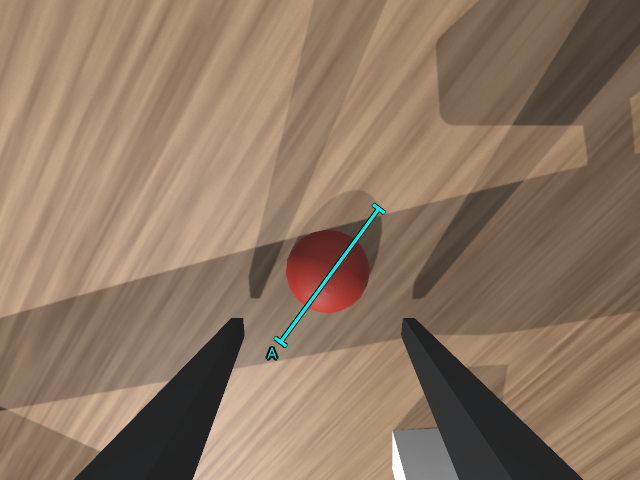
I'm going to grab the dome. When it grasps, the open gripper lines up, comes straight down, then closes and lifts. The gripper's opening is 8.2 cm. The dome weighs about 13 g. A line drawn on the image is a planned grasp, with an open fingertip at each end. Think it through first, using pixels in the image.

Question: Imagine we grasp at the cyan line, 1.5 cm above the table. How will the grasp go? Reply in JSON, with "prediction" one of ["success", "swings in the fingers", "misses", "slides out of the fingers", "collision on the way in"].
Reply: Open fingertips: (280, 342) and (378, 208)
Way in: clear.
The fingers overlap it by 0.7 cm from their tips.
They meet a corner or a slope.
That's too steep for friction to hold.
Answer: {"prediction": "slides out of the fingers"}
